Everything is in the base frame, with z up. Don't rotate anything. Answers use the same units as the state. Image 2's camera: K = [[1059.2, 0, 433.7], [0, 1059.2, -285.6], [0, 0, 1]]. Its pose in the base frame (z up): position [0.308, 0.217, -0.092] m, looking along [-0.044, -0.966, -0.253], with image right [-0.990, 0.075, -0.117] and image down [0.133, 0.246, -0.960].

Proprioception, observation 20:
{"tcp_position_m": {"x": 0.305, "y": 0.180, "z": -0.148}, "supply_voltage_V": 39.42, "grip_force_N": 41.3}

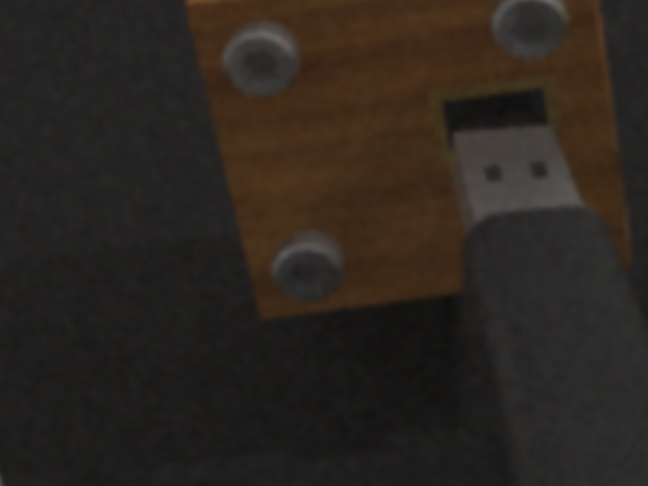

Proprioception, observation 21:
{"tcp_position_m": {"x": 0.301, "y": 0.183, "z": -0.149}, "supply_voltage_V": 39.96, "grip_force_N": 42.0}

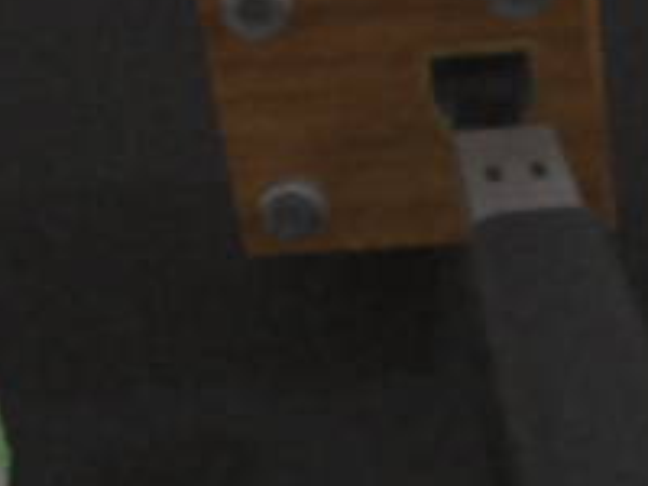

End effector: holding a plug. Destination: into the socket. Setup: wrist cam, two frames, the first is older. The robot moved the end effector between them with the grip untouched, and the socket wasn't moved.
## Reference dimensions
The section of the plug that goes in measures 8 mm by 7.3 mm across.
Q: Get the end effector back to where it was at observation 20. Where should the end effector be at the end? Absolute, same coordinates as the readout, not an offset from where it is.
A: {"x": 0.305, "y": 0.180, "z": -0.148}
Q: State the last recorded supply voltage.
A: 39.96 V
